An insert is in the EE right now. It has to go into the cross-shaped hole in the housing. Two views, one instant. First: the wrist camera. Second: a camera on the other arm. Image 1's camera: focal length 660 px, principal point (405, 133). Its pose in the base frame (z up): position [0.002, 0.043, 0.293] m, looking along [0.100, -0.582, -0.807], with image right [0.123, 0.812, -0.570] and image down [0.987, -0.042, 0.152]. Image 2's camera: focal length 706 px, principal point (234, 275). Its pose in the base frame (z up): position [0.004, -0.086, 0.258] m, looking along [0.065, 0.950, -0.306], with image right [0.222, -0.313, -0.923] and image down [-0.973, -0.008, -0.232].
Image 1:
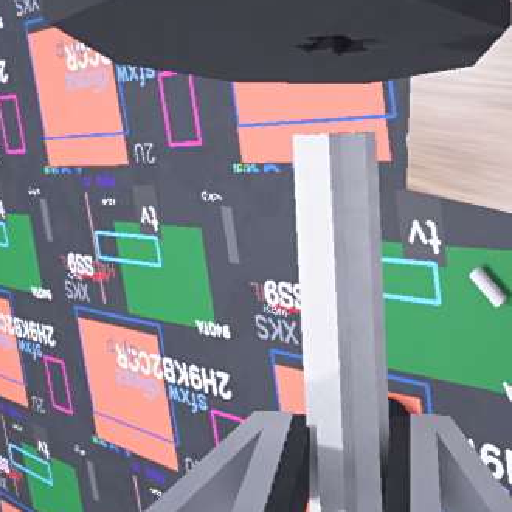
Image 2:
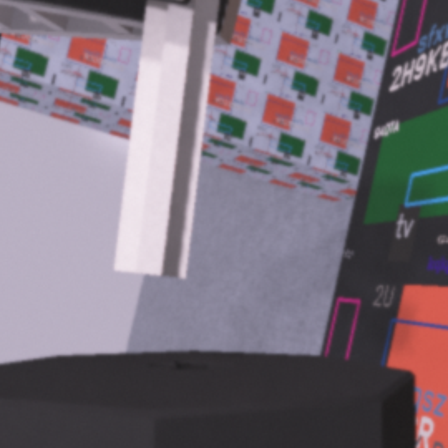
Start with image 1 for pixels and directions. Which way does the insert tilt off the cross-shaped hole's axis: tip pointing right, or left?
left
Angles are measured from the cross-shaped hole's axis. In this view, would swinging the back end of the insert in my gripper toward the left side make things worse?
No
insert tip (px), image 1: (334, 133)
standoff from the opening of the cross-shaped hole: 11 mm
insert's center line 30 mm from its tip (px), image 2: (181, 23)
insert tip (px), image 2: (150, 274)
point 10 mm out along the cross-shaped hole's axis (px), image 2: (191, 278)
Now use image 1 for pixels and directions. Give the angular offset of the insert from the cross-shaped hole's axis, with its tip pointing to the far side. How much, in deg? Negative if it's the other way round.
-6
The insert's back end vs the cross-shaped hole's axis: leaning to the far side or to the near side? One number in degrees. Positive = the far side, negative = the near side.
6
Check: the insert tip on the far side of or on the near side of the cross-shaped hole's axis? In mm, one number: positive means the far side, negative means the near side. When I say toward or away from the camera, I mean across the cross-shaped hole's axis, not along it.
-5
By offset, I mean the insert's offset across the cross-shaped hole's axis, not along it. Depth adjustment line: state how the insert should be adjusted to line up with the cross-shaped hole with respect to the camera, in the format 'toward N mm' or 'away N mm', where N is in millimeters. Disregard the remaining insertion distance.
away 5 mm
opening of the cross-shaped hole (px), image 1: (341, 46)
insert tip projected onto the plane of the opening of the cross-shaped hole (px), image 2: (150, 363)
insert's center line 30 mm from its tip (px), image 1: (347, 417)
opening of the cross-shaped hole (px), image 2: (191, 364)
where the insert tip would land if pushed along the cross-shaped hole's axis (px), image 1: (334, 35)
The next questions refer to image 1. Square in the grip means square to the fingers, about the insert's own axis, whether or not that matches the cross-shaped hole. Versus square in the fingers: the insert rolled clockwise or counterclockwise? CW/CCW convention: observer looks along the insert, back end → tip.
counterclockwise
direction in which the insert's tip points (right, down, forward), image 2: [-0.12, 0.99, -0.02]
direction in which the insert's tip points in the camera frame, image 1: [-0.04, -1.00, -0.02]
